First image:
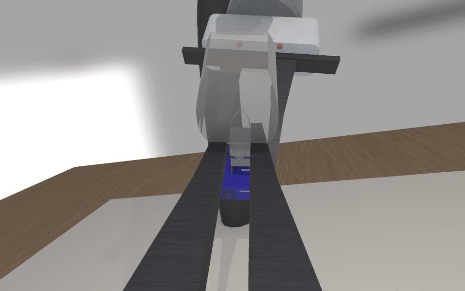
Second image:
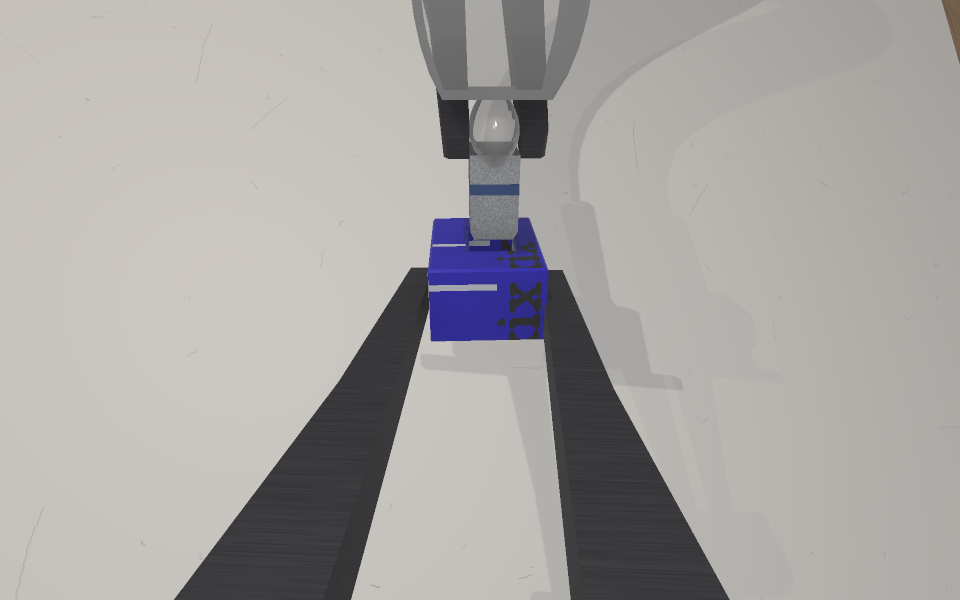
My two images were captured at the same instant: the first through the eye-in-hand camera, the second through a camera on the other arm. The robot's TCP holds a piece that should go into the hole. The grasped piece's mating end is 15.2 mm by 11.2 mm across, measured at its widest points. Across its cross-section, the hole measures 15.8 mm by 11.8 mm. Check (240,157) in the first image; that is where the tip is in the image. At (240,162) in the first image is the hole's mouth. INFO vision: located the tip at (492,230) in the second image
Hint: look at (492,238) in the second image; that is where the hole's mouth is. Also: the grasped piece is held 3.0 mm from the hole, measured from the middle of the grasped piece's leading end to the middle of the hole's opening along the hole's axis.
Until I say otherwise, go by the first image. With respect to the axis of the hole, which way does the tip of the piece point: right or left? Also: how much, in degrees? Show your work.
Tip at (240,157)
50 mm back along its center line: (239,101)
If it were straight, that would be at (239,101)
The difference has a component of 0.4 px left
At about 2.18 px/mm, that's 0.4 / 2.18 = 0.2 mm
Its back end leans asin(0.2 / 50) = 0° that way
Answer: 0 degrees
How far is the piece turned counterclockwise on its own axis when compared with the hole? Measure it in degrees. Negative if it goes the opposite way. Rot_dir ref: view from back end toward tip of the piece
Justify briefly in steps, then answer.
Across its tip, its midline runs from (233,156) to (248,157)
Matched to the hole, that would run from (233,156) to (248,157)
So it's rolled about 0°
Answer: 0
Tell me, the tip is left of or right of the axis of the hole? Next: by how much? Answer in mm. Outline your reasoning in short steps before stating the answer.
Tip at (240,157), hole at (240,162)
Gap along the axis ≈ 3.0 mm
Pushed straight in, it lands at (241,159)
Its miss has a component of 0.5 px right
Scale that way ≈ 1.61 px/mm
Offset = 0.5 / 1.61 = 0.3 mm
Answer: right, 0.3 mm
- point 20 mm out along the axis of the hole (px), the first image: (240,145)
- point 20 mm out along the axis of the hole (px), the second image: (492,159)
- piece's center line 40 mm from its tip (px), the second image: (494,55)
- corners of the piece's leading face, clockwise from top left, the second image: (472,221), (508,221), (513,239), (473,239)
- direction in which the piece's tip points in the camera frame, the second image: [0.00, 0.89, 0.46]
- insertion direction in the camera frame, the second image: [0.00, 0.89, 0.46]
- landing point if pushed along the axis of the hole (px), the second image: (491,241)
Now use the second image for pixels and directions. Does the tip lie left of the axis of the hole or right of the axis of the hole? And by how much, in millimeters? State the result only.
0.0 mm
